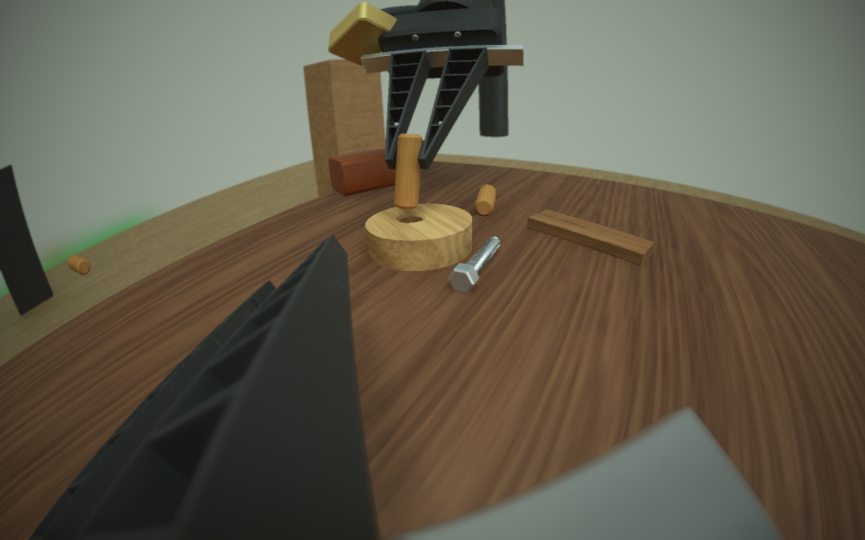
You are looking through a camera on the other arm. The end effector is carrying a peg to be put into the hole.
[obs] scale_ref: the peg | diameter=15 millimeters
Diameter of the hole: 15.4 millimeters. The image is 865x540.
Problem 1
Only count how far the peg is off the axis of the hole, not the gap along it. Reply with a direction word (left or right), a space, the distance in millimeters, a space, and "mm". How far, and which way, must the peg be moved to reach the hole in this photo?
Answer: right 2.6 mm
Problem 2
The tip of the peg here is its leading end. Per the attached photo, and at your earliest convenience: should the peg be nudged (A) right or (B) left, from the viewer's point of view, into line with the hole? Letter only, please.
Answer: A
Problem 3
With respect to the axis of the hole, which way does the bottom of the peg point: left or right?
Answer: left
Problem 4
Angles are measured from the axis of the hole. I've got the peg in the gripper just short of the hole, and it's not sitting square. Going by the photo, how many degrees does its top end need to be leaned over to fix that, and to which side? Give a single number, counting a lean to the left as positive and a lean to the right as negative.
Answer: 7°
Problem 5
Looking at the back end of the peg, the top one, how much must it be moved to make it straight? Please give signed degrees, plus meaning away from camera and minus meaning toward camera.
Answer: -7°
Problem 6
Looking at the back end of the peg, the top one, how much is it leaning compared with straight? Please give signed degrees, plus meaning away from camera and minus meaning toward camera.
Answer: +7°
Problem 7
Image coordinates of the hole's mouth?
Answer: (410, 217)
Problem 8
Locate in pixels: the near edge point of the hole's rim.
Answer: (411, 221)
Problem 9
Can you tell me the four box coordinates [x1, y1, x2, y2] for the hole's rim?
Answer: [398, 213, 423, 222]
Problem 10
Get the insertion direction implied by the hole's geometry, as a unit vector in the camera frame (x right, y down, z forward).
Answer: [0.05, 0.89, 0.46]
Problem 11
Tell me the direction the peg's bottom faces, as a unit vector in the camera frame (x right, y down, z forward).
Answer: [-0.07, 0.94, 0.34]
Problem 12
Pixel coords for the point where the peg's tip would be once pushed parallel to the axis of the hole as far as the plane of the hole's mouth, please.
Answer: (406, 218)
